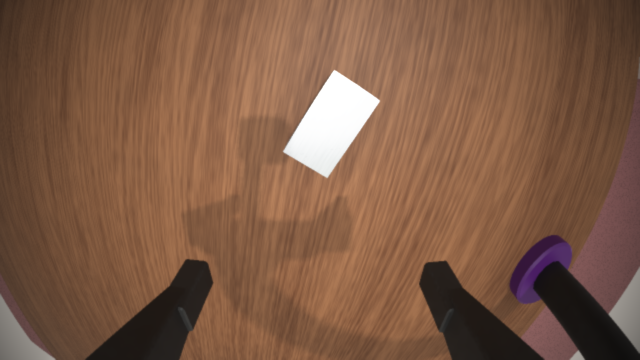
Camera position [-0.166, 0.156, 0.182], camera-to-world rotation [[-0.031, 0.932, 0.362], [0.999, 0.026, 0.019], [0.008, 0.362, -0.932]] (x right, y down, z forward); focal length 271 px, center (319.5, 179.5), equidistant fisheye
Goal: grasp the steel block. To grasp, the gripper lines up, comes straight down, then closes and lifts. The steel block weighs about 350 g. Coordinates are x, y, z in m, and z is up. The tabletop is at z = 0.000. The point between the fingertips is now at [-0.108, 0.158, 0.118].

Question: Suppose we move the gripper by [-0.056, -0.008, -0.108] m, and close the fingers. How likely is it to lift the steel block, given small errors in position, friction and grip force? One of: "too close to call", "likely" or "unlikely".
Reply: unlikely

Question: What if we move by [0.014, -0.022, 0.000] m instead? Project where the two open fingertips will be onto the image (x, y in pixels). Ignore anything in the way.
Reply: [166, 292] and [351, 305]

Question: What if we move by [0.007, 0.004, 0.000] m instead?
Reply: [227, 289] and [427, 288]

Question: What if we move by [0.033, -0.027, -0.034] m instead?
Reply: [195, 273] and [330, 280]

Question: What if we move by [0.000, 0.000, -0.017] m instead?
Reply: [224, 244] and [407, 245]

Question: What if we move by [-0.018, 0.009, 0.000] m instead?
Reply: [230, 226] and [460, 225]

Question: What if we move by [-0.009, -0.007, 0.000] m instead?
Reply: [187, 249] and [407, 253]

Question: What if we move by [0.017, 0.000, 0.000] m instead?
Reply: [220, 306] and [409, 307]
